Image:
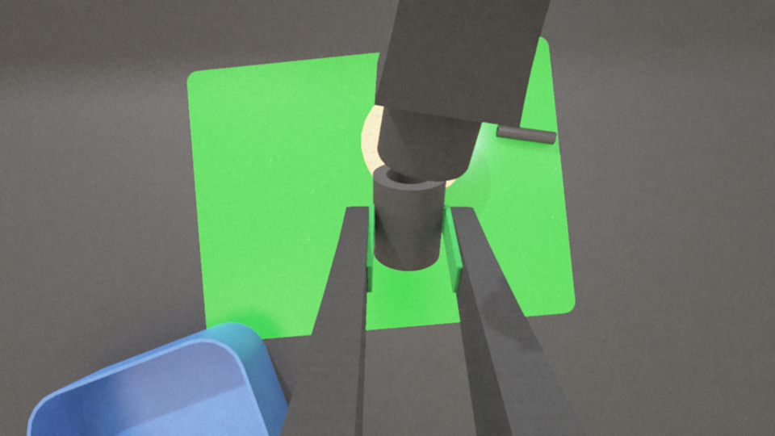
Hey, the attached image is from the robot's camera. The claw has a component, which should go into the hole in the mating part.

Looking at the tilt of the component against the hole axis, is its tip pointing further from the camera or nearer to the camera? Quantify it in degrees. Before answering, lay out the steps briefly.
If it were straight, the component would be seen about 69° from end-on
It's seen about 66° from end-on
Its tail end leans 69 - 66 = 3° nearer to the camera, so its tip points further from the camera
=> Further, 3°
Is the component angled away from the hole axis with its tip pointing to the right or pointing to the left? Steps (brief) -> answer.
Tip at (422, 159)
10 mm back along its center line: (440, 79)
If it were straight, that would be at (426, 76)
The difference has a component of 14.0 px to the right
At about 8.83 px/mm, that's 14.0 / 8.83 = 1.6 mm
Its tail end leans asin(1.6 / 10) = 9° that way, so its tip points to the left
=> Left
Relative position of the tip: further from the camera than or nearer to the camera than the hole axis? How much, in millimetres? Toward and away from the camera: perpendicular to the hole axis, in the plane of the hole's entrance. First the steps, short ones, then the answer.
Tip at (422, 159), hole at (409, 174)
Gap along the axis ≈ 22.1 mm
Pushed straight in, it lands at (414, 295)
Its miss has a component of 112.7 px nearer to the camera
Scale that way ≈ 2.38 px/mm
Offset = 112.7 / 2.38 = 47.4 mm
=> Nearer, 47.4 mm
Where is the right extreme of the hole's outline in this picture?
(432, 175)
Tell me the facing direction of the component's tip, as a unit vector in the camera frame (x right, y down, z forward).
[-0.16, 0.82, 0.55]
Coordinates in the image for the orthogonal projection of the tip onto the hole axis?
(412, 85)
